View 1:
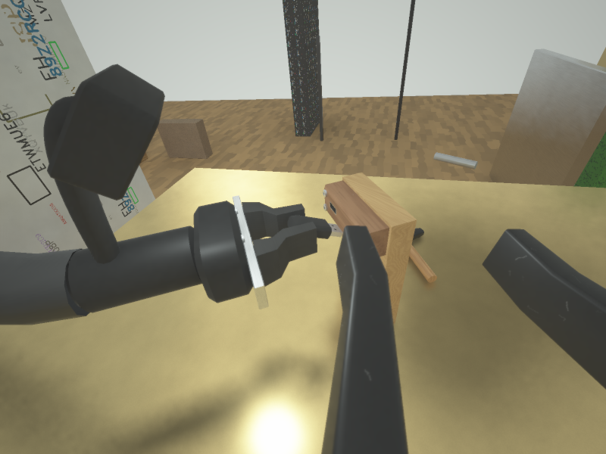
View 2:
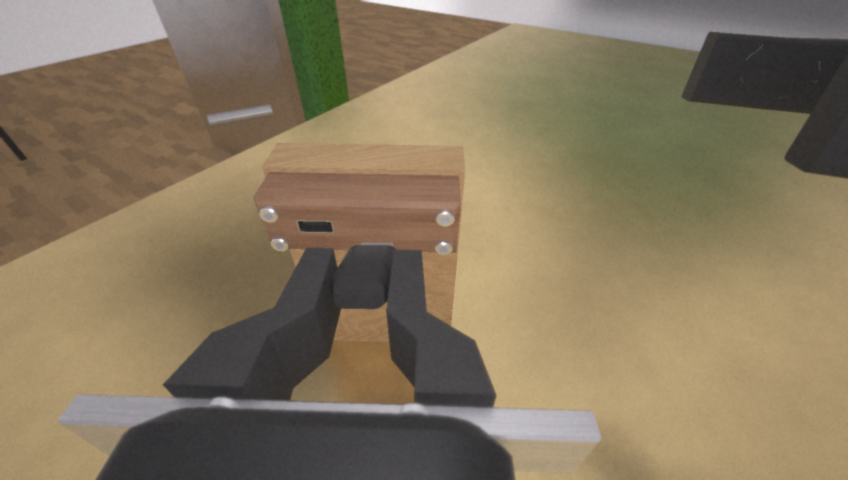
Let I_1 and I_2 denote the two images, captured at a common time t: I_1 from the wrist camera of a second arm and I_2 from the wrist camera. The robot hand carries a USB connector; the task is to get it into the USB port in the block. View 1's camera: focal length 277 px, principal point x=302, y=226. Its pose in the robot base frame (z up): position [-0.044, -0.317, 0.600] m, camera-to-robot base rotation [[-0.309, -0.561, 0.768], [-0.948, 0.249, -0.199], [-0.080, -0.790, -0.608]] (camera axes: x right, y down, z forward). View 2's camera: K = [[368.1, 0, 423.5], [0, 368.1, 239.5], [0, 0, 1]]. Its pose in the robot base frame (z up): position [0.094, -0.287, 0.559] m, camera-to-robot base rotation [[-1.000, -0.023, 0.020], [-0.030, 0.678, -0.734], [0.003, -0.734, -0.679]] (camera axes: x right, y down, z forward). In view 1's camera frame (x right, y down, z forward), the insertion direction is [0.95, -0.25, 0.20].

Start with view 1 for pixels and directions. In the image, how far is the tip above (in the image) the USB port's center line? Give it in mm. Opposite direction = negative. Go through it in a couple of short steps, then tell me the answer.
Tip at x=338, y=230, USB port at x=333, y=208
Gap along the axis ≈ 5.2 mm
Pushed straight in, it lands at x=344, y=229
Its miss has a component of 23.2 px down in the image
Scale that way ≈ 1.21 px/mm
Offset = 23.2 / 1.21 = 19.2 mm
Answer: -19.2

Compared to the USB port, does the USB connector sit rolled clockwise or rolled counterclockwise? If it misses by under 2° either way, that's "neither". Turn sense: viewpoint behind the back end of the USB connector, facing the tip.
neither

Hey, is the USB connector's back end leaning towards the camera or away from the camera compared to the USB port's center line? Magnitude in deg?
18° towards

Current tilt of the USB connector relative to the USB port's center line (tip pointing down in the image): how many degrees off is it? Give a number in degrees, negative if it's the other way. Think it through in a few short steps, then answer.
Tip at x=338, y=230
30 mm back along its center line: x=305, y=226
If it were straight, that would be at x=302, y=240
The difference has a component of 13.1 px up in the image
At about 1.32 px/mm, that's 13.1 / 1.32 = 9.9 mm
Its back end leans asin(9.9 / 30) = 19° that way, so its tip points down in the image
Answer: 19

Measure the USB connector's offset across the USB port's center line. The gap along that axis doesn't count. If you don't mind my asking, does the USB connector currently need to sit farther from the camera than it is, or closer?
farther

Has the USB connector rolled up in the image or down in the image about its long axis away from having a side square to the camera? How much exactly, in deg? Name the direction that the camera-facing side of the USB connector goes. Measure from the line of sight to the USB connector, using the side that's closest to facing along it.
Unclear from this view: somewhere between 8° down and 39° down. I'd look again from closer, or from another side.

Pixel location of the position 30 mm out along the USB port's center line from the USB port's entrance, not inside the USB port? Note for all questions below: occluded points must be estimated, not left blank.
x=299, y=216

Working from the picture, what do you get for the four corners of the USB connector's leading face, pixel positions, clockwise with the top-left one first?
x=336, y=224, x=343, y=232, x=340, y=237, x=334, y=228

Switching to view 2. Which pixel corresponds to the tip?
x=377, y=248

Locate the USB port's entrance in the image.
x=315, y=226

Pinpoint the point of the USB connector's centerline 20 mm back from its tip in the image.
x=370, y=266

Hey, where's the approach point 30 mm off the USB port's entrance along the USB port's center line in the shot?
x=292, y=287

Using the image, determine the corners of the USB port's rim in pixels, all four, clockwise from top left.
x=297, y=221, x=331, y=221, x=333, y=232, x=300, y=231

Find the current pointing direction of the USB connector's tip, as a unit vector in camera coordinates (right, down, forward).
[0.00, -0.28, 0.96]

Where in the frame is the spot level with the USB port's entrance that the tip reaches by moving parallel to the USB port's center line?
x=379, y=238
